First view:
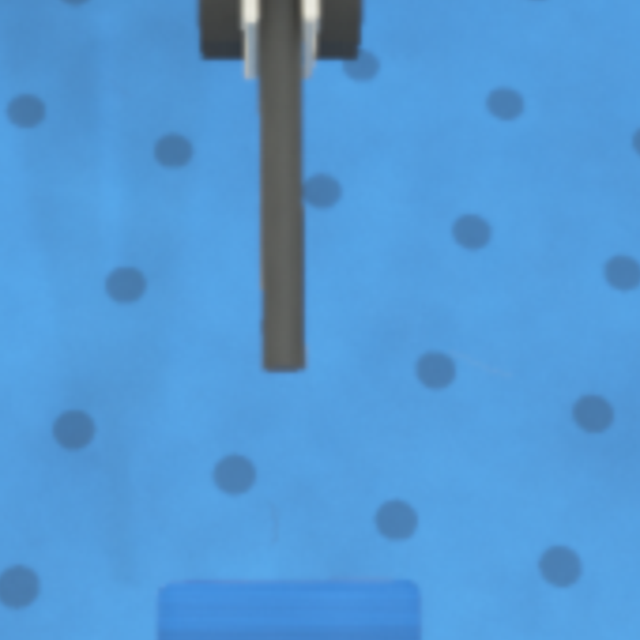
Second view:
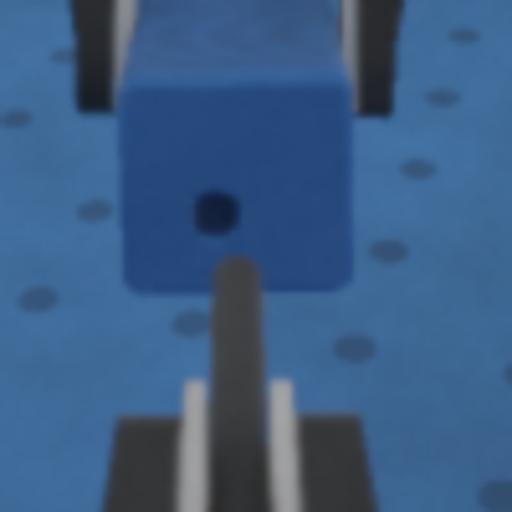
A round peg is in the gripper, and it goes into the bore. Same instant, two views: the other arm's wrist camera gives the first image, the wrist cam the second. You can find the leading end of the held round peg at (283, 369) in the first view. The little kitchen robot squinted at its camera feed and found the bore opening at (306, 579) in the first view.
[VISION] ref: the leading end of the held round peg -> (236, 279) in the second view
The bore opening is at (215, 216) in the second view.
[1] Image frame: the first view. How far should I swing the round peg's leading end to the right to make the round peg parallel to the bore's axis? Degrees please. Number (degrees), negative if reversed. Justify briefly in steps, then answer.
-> Leading end at (283, 369)
30 mm back along its center line: (280, 99)
If it were straight, that would be at (280, 99)
The difference has a component of 0.0 px to the left
At about 9.08 px/mm, that's 0.0 / 9.08 = 0.0 mm
Its back end leans asin(0.0 / 30) = 0° that way
Answer: 0
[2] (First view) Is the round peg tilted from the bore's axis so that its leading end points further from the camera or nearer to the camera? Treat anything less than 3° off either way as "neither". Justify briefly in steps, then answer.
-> If it were straight, the round peg would be seen about 99° from end-on
It's seen about 99° from end-on
Its back end leans 99 - 99 = 0°
Answer: neither
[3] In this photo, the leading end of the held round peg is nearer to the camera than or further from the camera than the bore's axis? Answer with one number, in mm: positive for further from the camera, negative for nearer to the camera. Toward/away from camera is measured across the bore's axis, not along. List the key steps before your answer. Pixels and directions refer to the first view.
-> The first view: leading end at (283, 369), bore at (306, 579)
The second view: leading end at (236, 279), bore at (215, 216)
Let g be the gap along the axis, d the offset away from the first view's camera, and s the offset to the right in the first view
s ≈ -2.2 mm
In the first view it looks 22.8 mm out along the axis: 1.0 g + 0.01 d = 22.8
In the second view it looks 5.9 mm out along the axis: 0.35 g + 0.94 d = 5.9
Solving: g = 22.8 mm, d = -2.2 mm
Answer: -2.2
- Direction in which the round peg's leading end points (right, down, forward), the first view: [0.01, 1.00, -0.08]
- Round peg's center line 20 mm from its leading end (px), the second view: (237, 371)
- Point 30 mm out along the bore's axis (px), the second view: (212, 331)
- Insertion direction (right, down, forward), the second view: [-0.01, -0.18, 0.98]
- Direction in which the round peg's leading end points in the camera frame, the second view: [-0.01, -0.18, 0.98]
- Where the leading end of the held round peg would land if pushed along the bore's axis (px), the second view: (235, 198)
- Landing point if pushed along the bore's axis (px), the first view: (286, 580)
